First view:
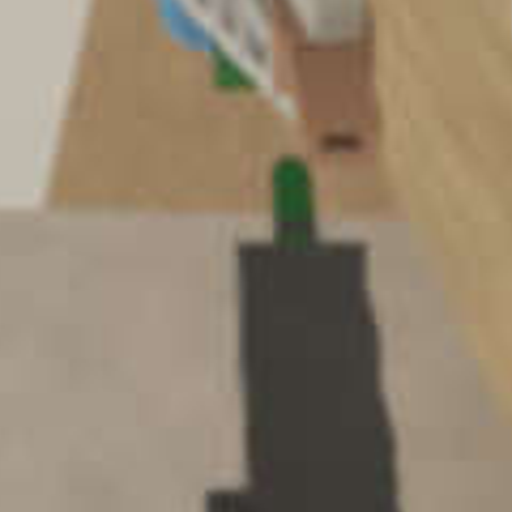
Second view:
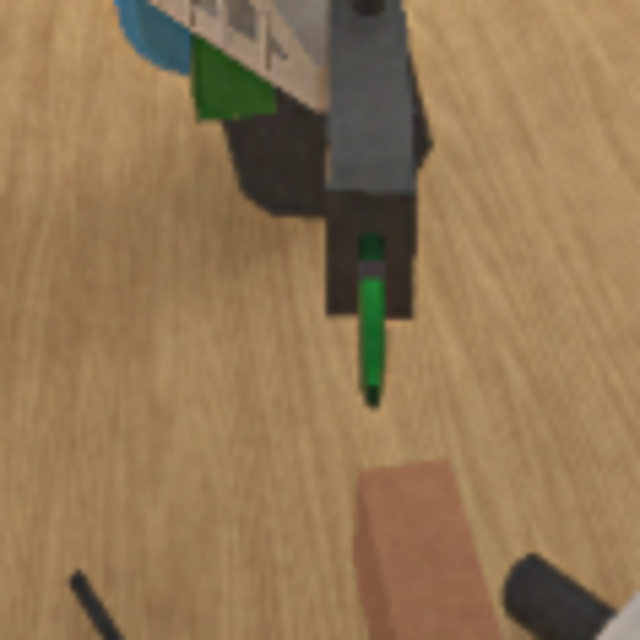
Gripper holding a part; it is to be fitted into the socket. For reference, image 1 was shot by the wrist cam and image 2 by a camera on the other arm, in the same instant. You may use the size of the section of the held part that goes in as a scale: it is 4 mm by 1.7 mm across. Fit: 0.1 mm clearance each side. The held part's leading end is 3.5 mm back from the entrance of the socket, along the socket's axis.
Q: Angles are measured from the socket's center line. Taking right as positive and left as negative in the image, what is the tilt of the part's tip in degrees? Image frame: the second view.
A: -12°

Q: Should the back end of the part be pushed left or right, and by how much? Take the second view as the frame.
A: Left, 12°

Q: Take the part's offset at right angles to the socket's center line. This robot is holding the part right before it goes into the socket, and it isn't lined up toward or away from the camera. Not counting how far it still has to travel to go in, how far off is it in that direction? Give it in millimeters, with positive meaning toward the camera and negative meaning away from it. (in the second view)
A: +6 mm

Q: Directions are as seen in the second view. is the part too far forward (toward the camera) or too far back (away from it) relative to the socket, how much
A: too far forward, 6 mm

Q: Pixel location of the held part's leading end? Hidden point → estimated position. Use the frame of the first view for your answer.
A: [288, 159]

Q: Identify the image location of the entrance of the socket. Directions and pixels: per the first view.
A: [342, 143]

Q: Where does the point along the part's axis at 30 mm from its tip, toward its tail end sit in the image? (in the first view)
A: [320, 493]

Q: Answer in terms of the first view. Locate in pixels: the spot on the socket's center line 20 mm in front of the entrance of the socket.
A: [374, 303]

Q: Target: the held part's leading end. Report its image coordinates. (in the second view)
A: [373, 396]

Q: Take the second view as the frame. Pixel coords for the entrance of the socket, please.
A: [400, 510]

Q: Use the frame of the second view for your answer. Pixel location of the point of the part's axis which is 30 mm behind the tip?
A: [366, 71]

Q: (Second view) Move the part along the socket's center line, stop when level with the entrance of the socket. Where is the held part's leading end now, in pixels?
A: [386, 446]

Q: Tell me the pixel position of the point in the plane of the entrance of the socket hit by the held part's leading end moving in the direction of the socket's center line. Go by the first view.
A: [285, 135]
